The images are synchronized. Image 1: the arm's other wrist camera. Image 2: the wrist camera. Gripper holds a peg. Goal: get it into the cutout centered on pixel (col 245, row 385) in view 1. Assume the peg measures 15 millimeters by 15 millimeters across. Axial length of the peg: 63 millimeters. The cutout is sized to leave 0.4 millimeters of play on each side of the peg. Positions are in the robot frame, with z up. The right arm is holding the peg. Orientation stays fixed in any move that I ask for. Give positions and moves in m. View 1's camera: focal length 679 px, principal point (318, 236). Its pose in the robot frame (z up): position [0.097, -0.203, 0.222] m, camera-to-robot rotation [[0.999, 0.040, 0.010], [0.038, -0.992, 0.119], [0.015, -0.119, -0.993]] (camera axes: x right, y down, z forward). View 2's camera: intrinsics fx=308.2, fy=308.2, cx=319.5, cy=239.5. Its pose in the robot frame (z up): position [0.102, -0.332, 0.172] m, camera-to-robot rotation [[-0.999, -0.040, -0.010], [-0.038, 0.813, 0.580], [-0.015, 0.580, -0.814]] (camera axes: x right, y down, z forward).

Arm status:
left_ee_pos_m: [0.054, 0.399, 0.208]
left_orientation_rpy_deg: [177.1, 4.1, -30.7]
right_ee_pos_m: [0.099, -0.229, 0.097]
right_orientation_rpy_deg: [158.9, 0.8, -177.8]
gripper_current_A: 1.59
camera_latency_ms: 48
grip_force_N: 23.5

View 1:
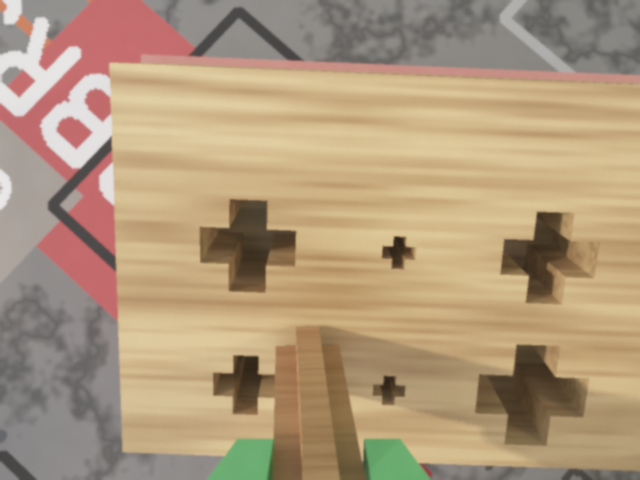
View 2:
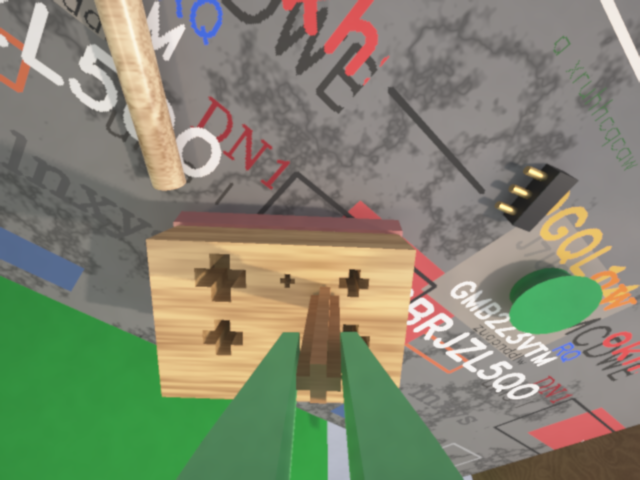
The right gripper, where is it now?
[0.099, -0.229, 0.097]
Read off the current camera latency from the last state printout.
48 ms
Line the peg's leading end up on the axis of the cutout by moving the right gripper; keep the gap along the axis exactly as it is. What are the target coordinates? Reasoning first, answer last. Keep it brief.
Now at [0.099, -0.229, 0.097]
Move by [-0.015, -0.009, -0.003]
x: 0.099 - 0.015 = 0.084
y: -0.229 - 0.009 = -0.238
z: 0.097 - 0.003 = 0.094
So: [0.084, -0.238, 0.094]
